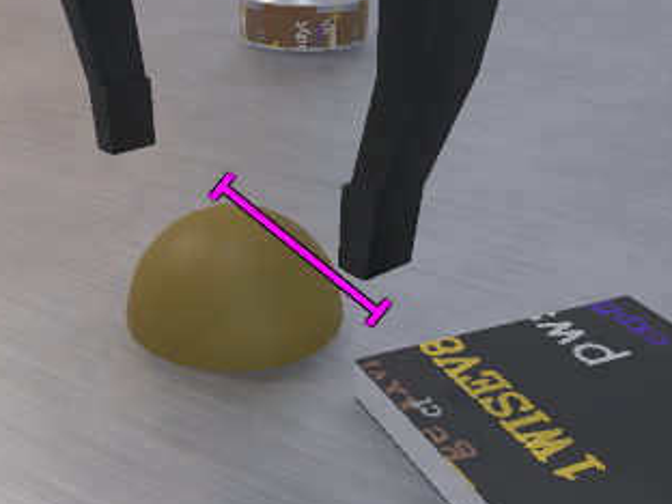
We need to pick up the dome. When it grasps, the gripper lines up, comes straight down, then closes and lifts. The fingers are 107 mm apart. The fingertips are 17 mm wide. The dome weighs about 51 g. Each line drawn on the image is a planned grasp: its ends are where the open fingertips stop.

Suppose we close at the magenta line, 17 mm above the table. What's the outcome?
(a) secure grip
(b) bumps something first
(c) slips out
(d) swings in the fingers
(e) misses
c
